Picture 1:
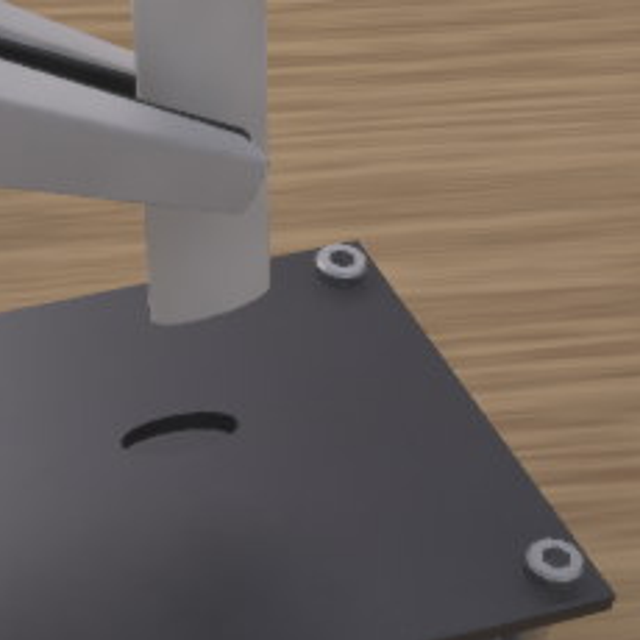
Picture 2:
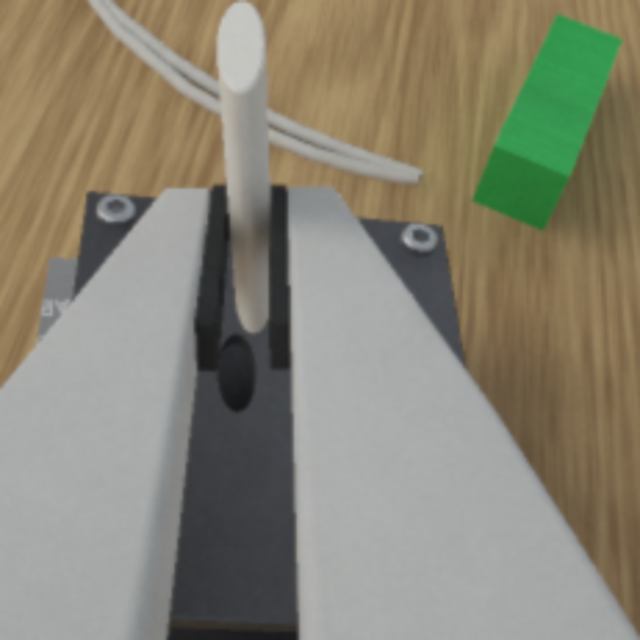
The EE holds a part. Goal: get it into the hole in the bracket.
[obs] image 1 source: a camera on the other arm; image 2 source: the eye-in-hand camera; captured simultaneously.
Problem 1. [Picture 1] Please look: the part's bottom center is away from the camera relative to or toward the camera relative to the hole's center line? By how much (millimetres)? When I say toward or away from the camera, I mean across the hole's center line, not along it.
Away, 0.4 mm

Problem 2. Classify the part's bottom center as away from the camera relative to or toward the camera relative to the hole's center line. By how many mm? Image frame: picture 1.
Away, 0.4 mm

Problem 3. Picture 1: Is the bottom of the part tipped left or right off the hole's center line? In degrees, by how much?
Right, 11°

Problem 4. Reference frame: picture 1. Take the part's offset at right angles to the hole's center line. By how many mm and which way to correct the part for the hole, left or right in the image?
0.6 mm left

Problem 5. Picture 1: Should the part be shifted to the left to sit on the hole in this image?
Yes

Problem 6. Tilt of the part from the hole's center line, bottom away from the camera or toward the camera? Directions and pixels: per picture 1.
Toward

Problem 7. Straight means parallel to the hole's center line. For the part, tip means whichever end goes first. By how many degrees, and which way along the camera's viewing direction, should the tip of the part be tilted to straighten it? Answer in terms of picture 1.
5° away from the camera
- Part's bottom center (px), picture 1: (210, 304)
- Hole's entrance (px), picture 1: (179, 433)
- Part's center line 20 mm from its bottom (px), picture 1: (204, 143)
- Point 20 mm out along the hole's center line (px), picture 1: (205, 300)
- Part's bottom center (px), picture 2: (254, 292)
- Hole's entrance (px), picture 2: (236, 372)
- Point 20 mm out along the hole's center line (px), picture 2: (255, 293)
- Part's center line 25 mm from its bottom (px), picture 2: (248, 189)
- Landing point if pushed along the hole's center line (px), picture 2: (236, 368)
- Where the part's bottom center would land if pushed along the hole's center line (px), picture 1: (185, 431)

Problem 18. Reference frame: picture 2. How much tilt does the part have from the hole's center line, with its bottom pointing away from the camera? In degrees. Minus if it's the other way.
9

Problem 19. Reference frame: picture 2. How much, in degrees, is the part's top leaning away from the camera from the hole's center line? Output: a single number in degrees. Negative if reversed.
-9
